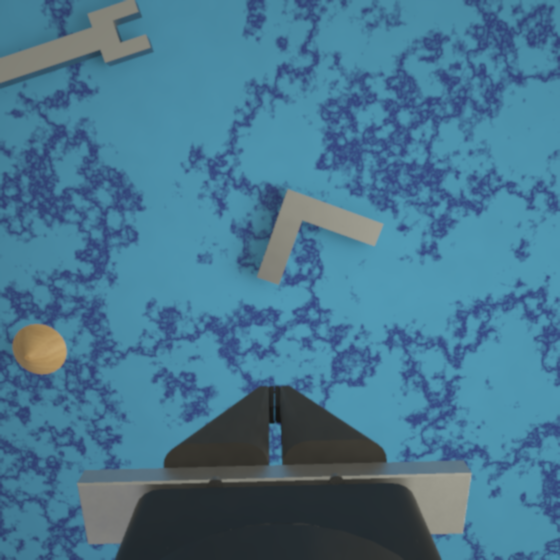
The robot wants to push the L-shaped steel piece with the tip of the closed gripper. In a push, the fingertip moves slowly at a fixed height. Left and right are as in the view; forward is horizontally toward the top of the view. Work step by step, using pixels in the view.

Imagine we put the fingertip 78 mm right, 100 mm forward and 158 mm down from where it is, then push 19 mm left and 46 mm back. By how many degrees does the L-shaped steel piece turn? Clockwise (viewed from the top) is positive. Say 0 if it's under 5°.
Center of mass: (309, 230)
Path: (373, 177) to (346, 236)
Looking along the push, its line passes 30 mm left of the center of mass.
Pushing on the left turns it clockwise.
Answer: 26
